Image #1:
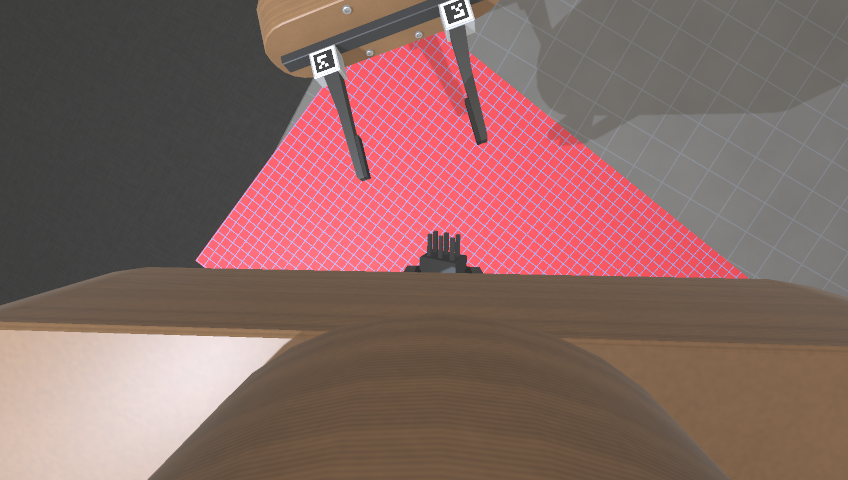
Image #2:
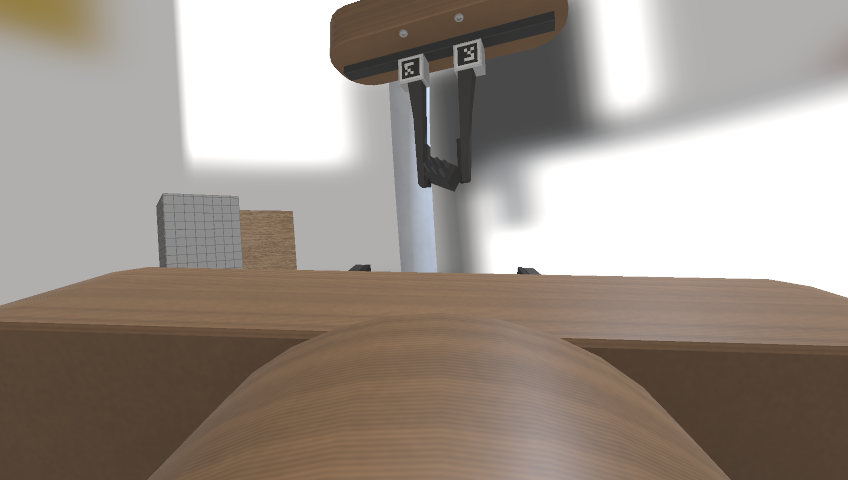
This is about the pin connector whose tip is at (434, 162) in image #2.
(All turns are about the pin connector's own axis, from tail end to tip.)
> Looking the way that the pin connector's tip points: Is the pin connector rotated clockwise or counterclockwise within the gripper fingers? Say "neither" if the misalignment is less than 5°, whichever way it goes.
Counterclockwise
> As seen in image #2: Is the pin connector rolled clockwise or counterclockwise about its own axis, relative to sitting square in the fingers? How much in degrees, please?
Clockwise, 26.5°
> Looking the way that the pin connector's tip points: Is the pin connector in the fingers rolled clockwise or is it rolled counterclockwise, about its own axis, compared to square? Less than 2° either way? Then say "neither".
Counterclockwise
